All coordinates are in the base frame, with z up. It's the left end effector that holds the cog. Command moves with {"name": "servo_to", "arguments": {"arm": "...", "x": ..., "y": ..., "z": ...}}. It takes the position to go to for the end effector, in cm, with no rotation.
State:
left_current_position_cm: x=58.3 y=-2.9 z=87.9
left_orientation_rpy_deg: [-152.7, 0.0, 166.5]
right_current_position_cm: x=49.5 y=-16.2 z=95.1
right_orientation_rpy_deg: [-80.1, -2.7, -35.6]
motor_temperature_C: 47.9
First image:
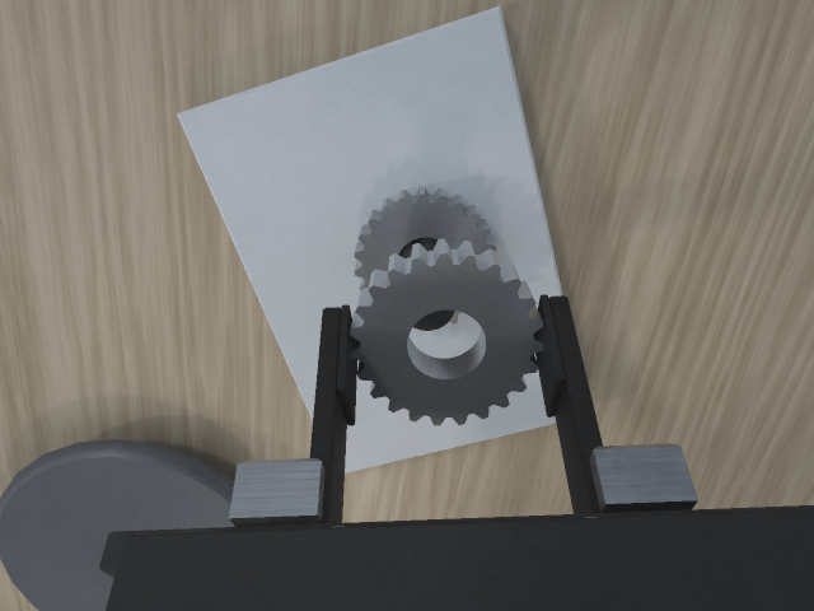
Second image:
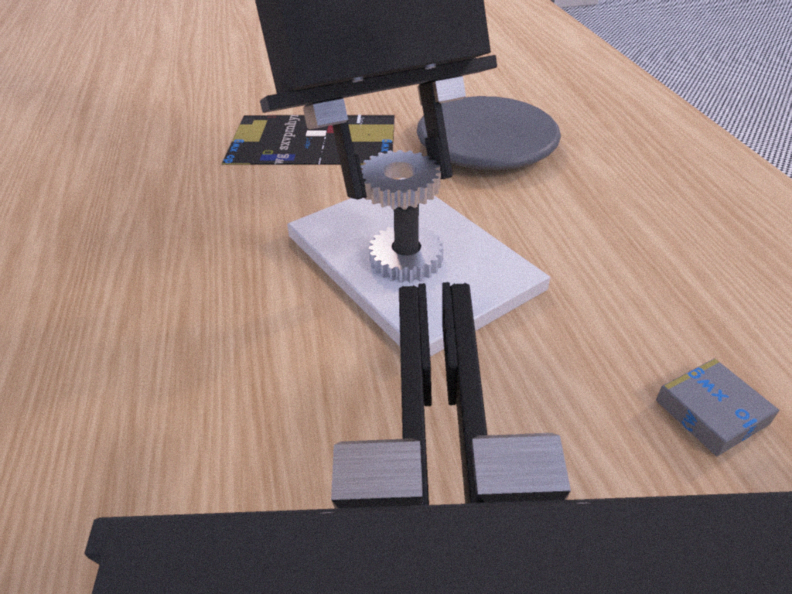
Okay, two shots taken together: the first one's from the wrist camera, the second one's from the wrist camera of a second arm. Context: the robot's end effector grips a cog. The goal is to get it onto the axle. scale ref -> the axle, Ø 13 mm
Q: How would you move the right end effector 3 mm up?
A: {"name": "servo_to", "arguments": {"arm": "right", "x": 49.5, "y": -16.2, "z": 95.4}}
